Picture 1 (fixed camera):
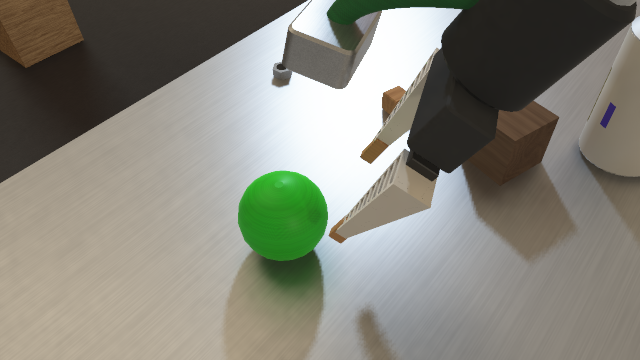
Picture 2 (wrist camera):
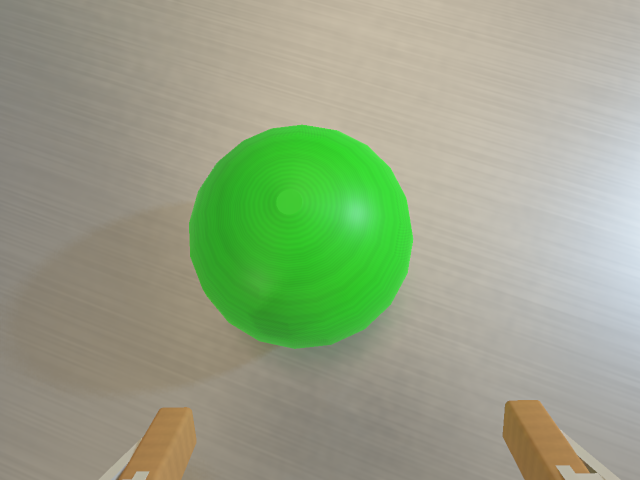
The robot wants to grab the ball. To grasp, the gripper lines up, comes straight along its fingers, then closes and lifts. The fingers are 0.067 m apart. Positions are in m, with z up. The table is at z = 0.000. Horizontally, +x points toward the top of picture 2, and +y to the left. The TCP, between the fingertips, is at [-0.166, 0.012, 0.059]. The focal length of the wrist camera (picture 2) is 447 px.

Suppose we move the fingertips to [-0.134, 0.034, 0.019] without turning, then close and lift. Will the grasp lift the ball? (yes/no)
no

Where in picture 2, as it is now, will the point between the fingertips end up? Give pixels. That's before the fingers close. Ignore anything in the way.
[276, 296]

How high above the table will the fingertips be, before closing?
0.019 m

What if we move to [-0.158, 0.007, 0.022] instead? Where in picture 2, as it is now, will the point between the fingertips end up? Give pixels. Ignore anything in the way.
[361, 375]

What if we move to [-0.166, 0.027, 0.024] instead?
[296, 402]

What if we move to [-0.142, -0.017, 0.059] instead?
[471, 311]
